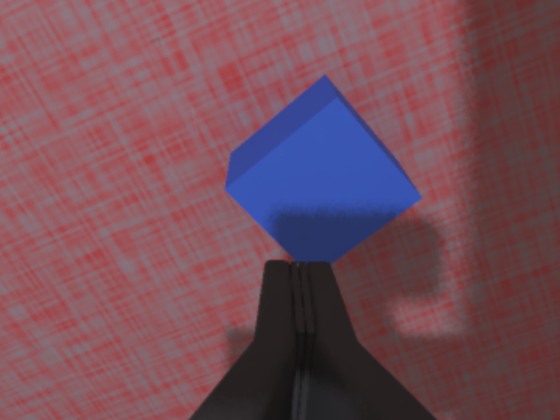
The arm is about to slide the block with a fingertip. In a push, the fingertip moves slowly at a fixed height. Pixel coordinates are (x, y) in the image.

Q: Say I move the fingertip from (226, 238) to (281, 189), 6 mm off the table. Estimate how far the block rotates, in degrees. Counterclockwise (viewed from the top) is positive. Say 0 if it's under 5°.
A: 0
